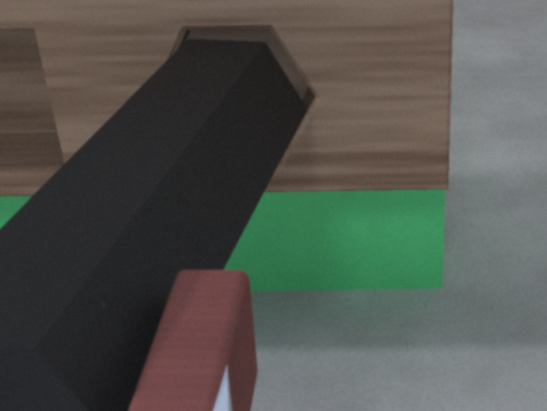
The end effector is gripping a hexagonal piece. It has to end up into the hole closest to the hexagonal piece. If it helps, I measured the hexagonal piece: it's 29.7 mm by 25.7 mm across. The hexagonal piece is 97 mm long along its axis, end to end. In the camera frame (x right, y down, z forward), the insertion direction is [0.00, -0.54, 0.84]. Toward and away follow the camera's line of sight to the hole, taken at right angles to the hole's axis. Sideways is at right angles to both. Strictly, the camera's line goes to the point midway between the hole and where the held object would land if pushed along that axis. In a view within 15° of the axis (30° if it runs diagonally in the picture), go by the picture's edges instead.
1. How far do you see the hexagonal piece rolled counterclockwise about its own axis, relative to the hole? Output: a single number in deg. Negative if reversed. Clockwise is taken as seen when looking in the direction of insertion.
-1.0

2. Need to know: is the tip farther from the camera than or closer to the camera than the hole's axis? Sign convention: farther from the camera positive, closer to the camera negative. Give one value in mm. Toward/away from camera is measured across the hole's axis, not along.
0
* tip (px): (232, 105)
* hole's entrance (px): (234, 99)
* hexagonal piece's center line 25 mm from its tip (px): (194, 158)
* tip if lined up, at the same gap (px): (232, 105)
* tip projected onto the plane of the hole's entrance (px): (234, 99)
